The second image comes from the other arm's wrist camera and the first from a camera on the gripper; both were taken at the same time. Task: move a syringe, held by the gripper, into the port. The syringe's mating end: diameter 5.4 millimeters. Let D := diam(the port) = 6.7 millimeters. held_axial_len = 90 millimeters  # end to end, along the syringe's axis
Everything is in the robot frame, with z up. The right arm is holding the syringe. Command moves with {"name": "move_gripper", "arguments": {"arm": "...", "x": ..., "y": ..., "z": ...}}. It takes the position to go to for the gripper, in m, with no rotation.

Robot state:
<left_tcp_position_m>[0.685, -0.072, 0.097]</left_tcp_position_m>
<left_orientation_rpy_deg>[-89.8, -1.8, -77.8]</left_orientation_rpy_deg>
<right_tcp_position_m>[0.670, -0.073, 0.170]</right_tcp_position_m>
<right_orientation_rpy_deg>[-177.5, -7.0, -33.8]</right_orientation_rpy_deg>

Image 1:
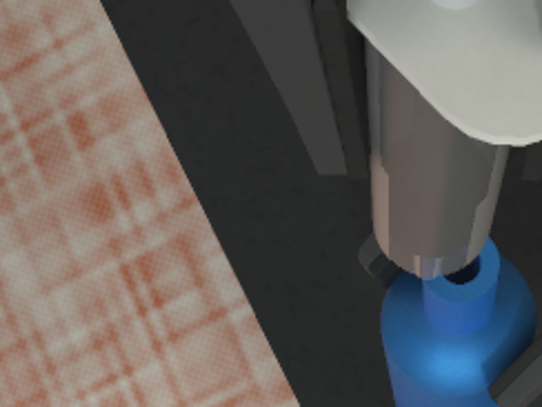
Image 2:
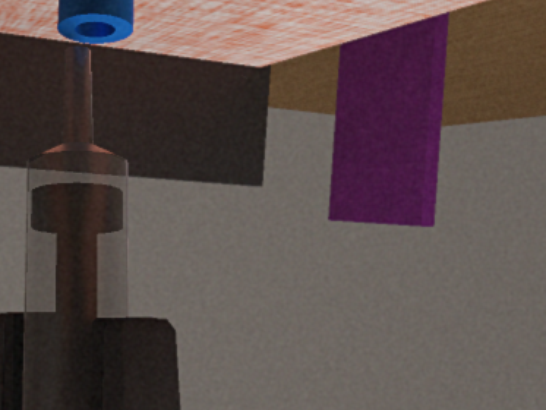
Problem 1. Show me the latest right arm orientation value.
[-177.5, -7.0, -33.8]

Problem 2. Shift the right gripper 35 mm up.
{"name": "move_gripper", "arguments": {"arm": "right", "x": 0.670, "y": -0.073, "z": 0.205}}
